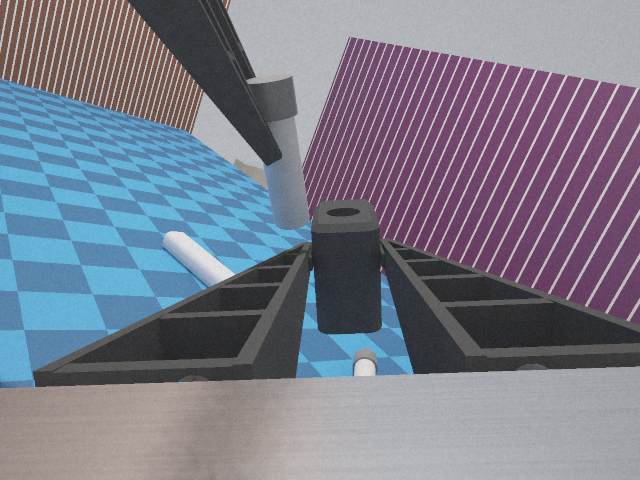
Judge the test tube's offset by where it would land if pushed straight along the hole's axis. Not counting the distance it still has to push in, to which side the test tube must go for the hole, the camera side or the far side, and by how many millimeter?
To the far side, 14.8 mm.
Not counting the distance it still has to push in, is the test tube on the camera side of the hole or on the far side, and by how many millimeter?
On the camera side, 14.8 mm.
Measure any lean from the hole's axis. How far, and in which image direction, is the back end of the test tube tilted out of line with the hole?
4° to the left
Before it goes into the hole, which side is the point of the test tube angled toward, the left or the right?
It's angled toward the right.
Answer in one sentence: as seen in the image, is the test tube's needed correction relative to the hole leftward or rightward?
Its needed correction is rightward.
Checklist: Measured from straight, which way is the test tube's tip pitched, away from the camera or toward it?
The tip is pitched 10° away from the camera.
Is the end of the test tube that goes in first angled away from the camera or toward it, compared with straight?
away
